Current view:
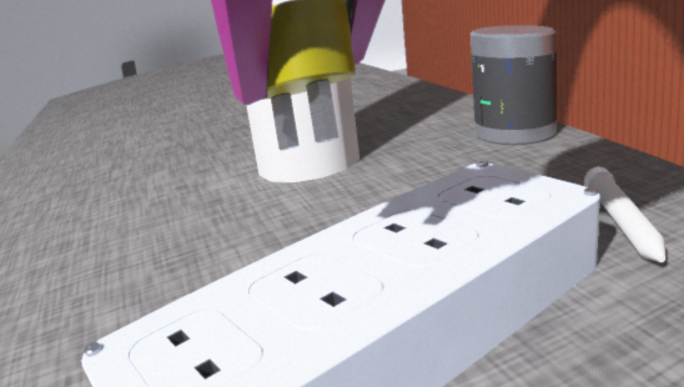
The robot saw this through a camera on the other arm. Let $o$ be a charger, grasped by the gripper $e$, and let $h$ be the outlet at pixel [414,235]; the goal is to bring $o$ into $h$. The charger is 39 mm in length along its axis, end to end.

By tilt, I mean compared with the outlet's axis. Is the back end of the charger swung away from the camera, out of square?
Yes
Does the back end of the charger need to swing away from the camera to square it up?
No
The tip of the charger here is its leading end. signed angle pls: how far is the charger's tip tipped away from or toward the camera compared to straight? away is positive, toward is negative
-16°
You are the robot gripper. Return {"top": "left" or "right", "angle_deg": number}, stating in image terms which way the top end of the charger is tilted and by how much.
{"top": "left", "angle_deg": 2}
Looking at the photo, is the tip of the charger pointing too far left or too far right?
It's pointing too far right.
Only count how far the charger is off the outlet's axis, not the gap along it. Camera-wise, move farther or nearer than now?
Farther
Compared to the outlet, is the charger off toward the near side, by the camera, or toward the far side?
Toward the near side, 25 mm.
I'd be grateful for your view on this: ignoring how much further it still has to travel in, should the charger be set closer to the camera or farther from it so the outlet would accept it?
farther
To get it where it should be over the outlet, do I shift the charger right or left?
right
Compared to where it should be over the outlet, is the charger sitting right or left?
left
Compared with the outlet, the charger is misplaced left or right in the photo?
Left
